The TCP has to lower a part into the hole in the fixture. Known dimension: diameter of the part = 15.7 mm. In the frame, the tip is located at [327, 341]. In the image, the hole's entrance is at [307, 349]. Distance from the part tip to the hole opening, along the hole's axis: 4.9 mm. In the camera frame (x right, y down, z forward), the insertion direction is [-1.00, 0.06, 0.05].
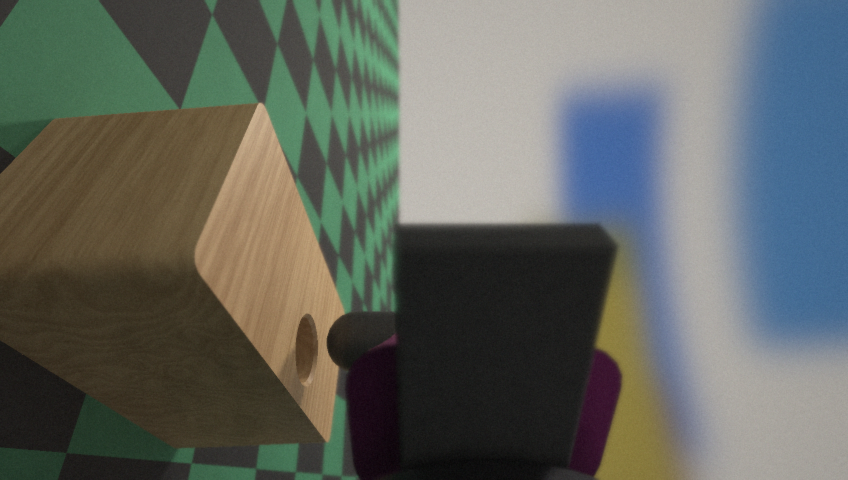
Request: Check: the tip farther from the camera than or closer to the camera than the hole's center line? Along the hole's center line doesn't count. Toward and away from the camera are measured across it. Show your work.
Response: Tip at [327, 341], hole at [307, 349]
Gap along the axis ≈ 4.9 mm
Pushed straight in, it lands at [309, 342]
Its miss has a component of 1.6 px farther from the camera
Scale that way ≈ 1.22 px/mm
Offset = 1.6 / 1.22 = 1.3 mm
Answer: farther
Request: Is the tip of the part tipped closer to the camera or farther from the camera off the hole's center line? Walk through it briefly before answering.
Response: If it were straight, the part would be seen about 75° from end-on
It's seen about 78° from end-on
Its back end leans 78 - 75 = 3° farther from the camera, so its tip points closer to the camera
Answer: closer
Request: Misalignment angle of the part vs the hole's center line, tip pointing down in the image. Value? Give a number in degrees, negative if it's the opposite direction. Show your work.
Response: Tip at [327, 341]
10 mm back along its center line: [366, 341]
If it were straight, that would be at [365, 339]
The difference has a component of 1.9 px down in the image
At about 3.95 px/mm, that's 1.9 / 3.95 = 0.5 mm
Its back end leans asin(0.5 / 10) = 3° that way, so its tip points up in the image
Answer: -3
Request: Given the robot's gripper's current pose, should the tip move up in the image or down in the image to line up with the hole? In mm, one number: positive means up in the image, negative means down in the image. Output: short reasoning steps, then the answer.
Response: Tip at [327, 341], hole at [307, 349]
Gap along the axis ≈ 4.9 mm
Pushed straight in, it lands at [309, 342]
Its miss has a component of 7.0 px up in the image
Scale that way ≈ 3.97 px/mm
Offset = 7.0 / 3.97 = 1.8 mm
Answer: -1.8
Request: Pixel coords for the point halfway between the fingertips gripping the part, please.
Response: [452, 332]
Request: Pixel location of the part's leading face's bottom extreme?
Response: [327, 347]
